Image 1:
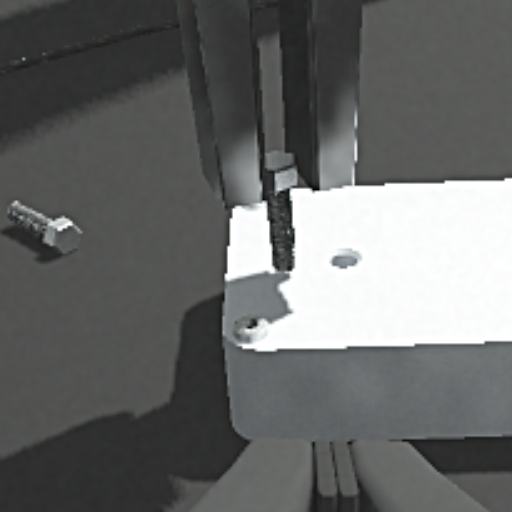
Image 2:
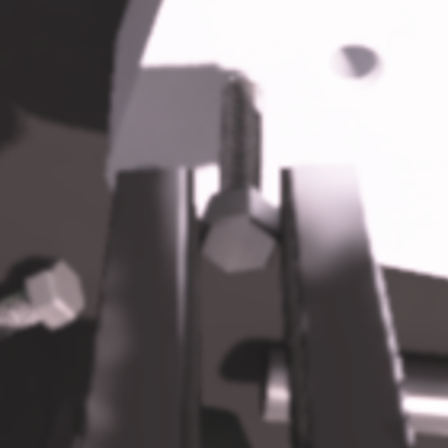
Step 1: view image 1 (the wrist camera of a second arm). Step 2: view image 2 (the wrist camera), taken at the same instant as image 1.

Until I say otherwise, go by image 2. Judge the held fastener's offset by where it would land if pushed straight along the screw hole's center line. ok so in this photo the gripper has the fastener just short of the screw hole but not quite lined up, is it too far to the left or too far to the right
too far to the left

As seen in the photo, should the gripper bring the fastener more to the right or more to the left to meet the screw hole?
It should bring it more to the right.

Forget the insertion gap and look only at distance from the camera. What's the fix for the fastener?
Move it toward the camera.

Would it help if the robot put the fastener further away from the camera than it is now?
No

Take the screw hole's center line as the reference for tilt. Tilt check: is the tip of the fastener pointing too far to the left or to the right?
right
